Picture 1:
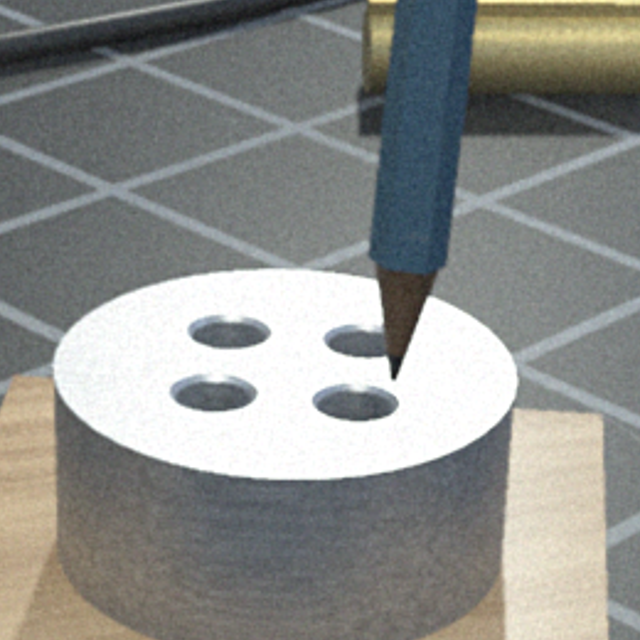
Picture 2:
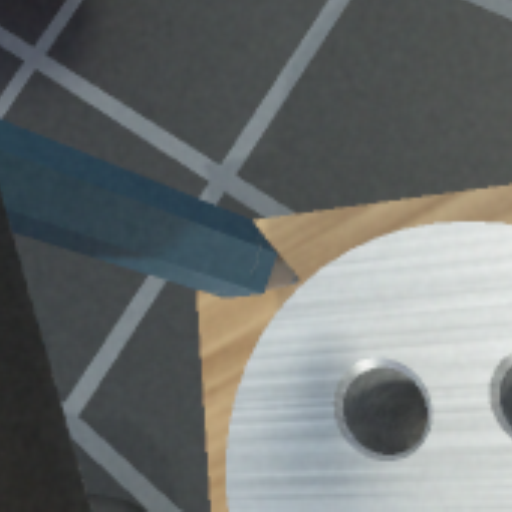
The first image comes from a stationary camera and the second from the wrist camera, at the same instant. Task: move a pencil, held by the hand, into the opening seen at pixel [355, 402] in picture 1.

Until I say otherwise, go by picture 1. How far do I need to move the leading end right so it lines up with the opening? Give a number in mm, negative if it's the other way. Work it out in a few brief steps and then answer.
Leading end at (393, 381), opening at (355, 402)
Gap along the axis ≈ 9.6 mm
Pushed straight in, it lands at (390, 452)
Its miss has a component of 36.8 px right
Scale that way ≈ 8.18 px/mm
Offset = 36.8 / 8.18 = 4.5 mm
Final answer: -4.5

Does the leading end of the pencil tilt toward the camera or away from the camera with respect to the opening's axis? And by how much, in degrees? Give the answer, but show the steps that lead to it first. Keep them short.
Leading end at (393, 381)
30 mm back along its center line: (421, 134)
If it were straight, that would be at (405, 144)
The difference has a component of 13.8 px away from the camera
At about 3.26 px/mm, that's 13.8 / 3.26 = 4.2 mm
Its back end leans asin(4.2 / 30) = 8° that way, so its leading end points toward the camera
Final answer: toward, 8 degrees

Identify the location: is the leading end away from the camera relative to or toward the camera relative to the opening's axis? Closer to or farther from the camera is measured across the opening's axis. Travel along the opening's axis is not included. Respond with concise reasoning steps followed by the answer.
Picture 1: leading end at (393, 381), opening at (355, 402)
Picture 2: leading end at (295, 279), opening at (382, 408)
Let g be the gap along the axis, d the offset away from picture 1's camera, and s the offset to the right in picture 1
s ≈ 4.5 mm
In picture 1 it looks 2.7 mm out along the axis: 0.89 g + 0.46 d = 2.7
In picture 2 it looks 14.5 mm out along the axis: 0.38 g - 0.6 d + 0.7 s = 14.5
Solving: g = 9.7 mm, d = -12.8 mm
Final answer: toward
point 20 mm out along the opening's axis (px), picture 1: (361, 254)
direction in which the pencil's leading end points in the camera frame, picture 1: [-0.12, 0.92, 0.36]
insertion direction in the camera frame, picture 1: [-0.06, 0.87, 0.49]
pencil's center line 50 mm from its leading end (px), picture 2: (70, 199)
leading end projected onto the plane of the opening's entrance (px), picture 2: (326, 303)
